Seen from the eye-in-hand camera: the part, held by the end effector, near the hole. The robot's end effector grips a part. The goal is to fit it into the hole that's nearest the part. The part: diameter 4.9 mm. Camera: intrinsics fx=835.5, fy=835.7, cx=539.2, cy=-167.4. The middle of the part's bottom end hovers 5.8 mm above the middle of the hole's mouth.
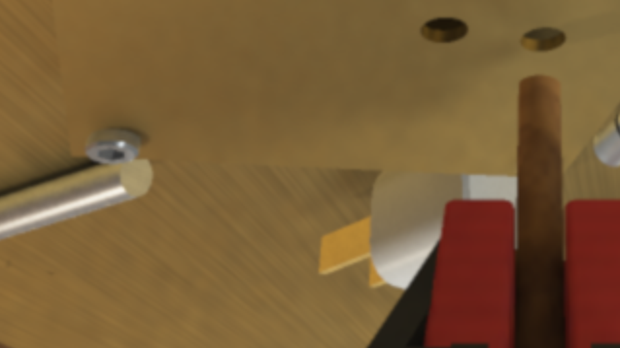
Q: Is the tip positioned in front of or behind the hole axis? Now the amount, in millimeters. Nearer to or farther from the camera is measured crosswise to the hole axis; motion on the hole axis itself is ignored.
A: behind, 0.2 mm
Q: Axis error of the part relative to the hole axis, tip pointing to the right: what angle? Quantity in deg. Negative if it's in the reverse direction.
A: 5
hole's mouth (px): (543, 39)
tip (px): (539, 85)
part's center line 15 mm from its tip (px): (539, 218)
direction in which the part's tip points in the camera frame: [0.00, -0.72, 0.70]
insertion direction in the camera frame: [-0.09, -0.71, 0.70]
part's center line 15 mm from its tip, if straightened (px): (552, 217)
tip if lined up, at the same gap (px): (547, 83)
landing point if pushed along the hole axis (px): (535, 41)
